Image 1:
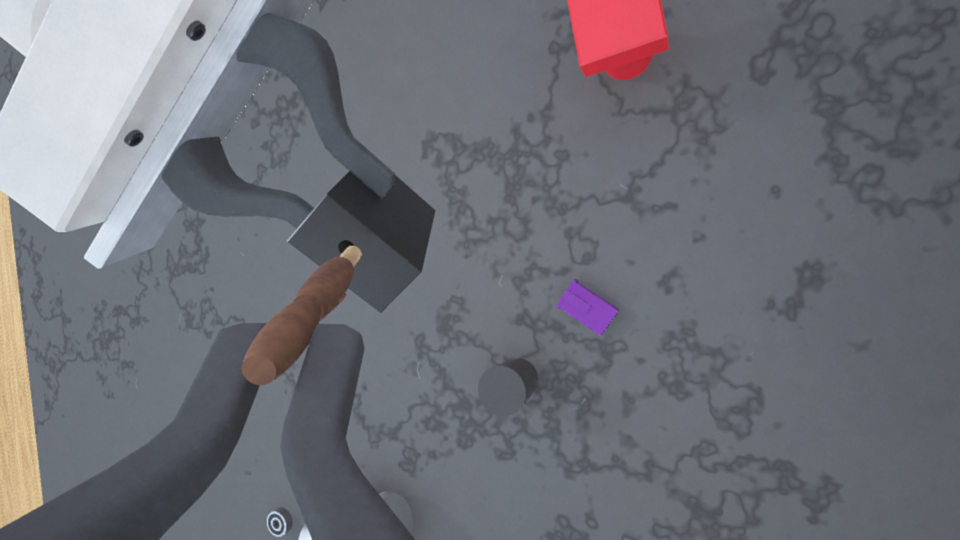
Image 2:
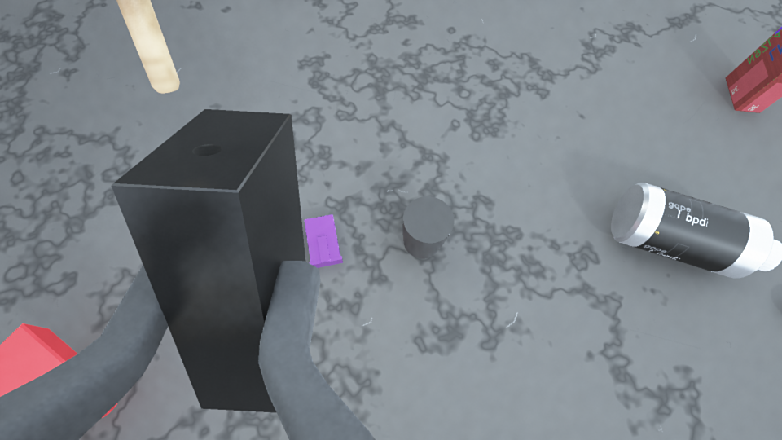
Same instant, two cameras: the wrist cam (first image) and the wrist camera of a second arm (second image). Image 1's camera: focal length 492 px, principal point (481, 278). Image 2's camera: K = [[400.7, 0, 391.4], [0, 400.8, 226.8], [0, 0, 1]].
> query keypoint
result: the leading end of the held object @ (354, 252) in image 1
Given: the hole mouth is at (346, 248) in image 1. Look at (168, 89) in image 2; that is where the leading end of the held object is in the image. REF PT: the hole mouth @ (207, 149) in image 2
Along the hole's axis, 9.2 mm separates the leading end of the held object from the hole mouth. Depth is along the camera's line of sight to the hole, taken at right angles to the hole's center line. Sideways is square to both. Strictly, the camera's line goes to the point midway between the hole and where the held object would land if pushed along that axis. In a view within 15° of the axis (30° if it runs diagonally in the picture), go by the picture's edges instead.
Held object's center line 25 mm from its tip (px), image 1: (326, 287)
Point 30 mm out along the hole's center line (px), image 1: (313, 300)
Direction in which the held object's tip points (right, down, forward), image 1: [-0.02, -0.33, 0.94]
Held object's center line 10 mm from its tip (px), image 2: (140, 18)
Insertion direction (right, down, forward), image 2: [-0.05, 0.82, 0.57]
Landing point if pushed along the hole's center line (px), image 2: (183, 144)
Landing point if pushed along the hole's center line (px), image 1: (361, 239)
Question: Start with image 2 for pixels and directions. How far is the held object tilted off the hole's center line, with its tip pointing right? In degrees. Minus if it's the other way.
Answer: +6
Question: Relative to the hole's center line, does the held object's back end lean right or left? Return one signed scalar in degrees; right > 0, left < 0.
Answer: -6
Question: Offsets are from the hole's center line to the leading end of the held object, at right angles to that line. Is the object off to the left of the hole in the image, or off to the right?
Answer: It's off to the left.
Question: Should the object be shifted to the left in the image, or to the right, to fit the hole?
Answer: It should be shifted to the right.
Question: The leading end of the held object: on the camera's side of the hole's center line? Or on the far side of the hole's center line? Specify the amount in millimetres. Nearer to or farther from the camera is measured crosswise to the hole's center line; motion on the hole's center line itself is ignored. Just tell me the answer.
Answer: 3.5 mm to the far side
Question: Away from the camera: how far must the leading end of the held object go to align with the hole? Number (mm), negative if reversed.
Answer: -3.5
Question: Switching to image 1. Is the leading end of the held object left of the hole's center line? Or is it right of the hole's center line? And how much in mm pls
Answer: 2.2 mm right
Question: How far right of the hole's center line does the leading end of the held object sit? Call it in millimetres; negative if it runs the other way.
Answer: +2.2
